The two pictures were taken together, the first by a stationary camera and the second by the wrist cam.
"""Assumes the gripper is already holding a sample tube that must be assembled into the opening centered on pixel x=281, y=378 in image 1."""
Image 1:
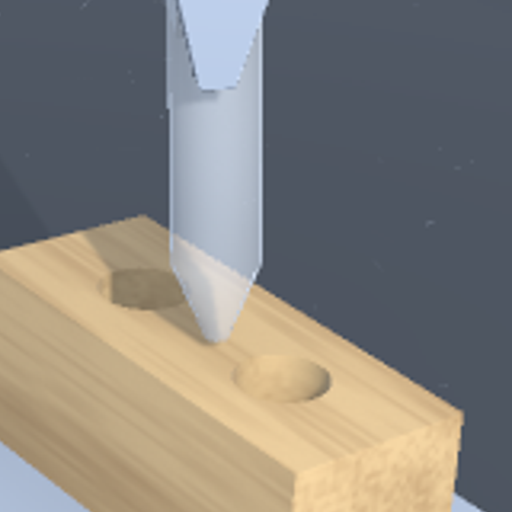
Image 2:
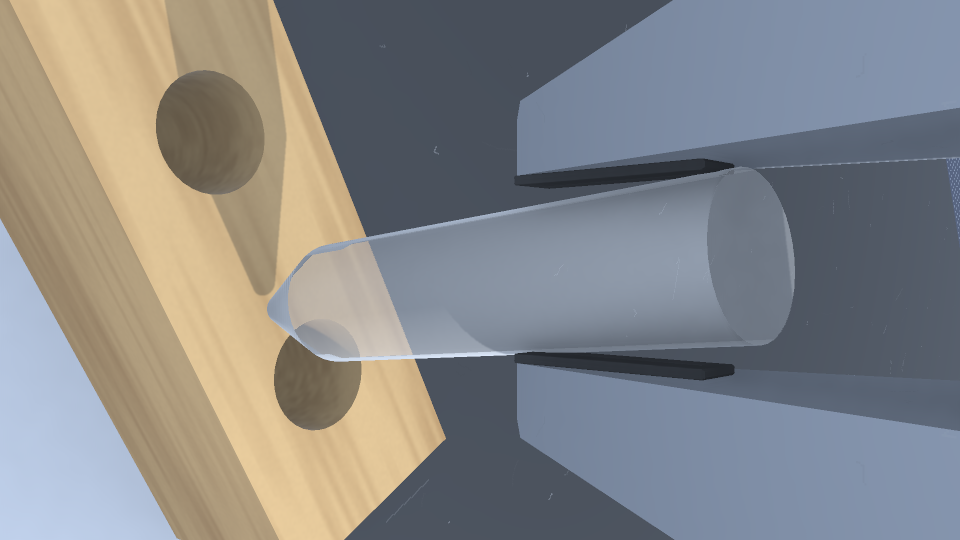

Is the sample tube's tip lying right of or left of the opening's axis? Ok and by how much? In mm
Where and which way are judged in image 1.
10.5 mm left
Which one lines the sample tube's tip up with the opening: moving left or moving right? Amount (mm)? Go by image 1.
10.5 mm right
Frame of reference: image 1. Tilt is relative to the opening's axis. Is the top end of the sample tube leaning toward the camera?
No
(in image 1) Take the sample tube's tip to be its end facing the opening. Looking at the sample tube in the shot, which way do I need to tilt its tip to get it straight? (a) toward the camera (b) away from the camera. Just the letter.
b
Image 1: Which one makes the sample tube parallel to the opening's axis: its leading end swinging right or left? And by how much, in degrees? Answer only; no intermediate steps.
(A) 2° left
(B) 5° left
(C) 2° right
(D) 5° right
B
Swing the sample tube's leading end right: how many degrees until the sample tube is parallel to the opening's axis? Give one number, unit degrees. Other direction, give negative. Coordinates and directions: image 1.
-5
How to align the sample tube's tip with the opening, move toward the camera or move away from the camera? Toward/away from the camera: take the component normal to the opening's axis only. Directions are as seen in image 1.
toward
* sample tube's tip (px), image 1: (216,337)
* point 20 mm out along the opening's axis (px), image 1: (292,261)
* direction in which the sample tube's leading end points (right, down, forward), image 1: [-0.03, 0.96, 0.28]
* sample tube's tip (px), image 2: (278,309)
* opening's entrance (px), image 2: (319,374)
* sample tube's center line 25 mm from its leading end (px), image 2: (405,294)
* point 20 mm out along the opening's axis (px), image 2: (423,386)
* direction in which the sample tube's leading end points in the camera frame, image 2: [-0.72, 0.09, 0.69]
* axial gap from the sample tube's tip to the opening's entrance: 2.4 mm
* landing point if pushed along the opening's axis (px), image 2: (267,308)
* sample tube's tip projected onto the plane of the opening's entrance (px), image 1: (215,351)
